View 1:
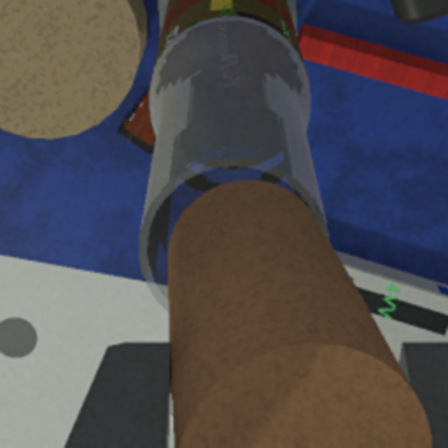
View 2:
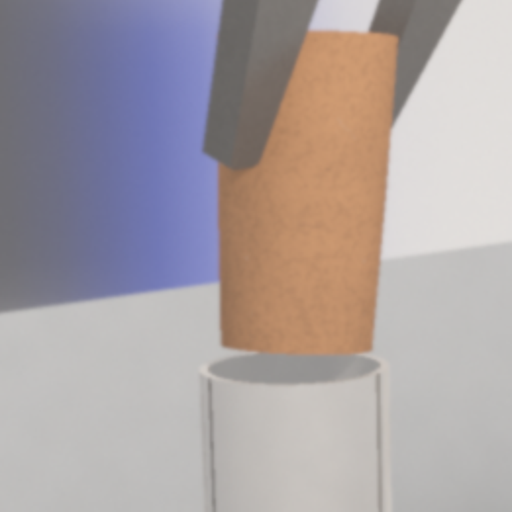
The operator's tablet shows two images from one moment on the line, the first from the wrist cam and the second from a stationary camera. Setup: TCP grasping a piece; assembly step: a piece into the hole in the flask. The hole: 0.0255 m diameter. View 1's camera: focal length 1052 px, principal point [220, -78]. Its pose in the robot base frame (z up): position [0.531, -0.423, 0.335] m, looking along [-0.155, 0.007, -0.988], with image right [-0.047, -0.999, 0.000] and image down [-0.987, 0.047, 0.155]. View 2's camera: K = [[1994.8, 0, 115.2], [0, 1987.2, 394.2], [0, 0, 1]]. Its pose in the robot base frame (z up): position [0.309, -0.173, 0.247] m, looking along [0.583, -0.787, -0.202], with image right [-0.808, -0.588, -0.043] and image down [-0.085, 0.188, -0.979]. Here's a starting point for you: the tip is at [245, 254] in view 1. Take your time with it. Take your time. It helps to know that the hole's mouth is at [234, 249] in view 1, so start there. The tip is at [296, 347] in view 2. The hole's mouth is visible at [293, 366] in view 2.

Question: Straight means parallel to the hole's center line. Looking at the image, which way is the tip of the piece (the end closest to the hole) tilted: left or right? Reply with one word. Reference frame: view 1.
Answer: left

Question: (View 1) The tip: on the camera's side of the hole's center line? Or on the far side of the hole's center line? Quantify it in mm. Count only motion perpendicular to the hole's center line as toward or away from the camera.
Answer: camera's side, 0.5 mm
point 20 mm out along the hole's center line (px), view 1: [236, 321]
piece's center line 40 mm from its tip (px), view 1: [295, 428]
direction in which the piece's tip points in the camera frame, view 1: [-0.11, -0.15, 0.98]
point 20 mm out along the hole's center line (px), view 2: [290, 232]
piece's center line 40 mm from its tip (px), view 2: [305, 75]
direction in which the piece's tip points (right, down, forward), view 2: [-0.02, 0.99, 0.12]
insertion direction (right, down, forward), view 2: [0.04, 0.98, 0.20]
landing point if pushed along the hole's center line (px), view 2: [296, 364]
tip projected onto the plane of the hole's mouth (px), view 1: [245, 245]

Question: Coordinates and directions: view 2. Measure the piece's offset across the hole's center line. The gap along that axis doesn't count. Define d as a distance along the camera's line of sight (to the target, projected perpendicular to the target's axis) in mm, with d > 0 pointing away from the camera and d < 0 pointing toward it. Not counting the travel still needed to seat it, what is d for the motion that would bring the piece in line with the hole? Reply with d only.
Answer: -1.6

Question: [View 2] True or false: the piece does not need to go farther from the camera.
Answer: True
